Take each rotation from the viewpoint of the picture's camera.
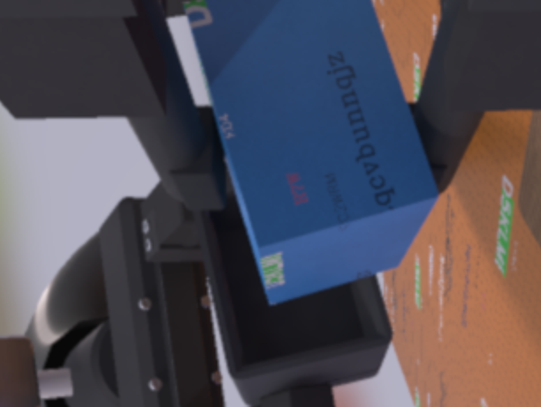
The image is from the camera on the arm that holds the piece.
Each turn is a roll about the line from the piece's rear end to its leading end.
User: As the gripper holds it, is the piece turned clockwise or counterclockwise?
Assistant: Counterclockwise

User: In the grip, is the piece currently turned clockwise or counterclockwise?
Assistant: Counterclockwise
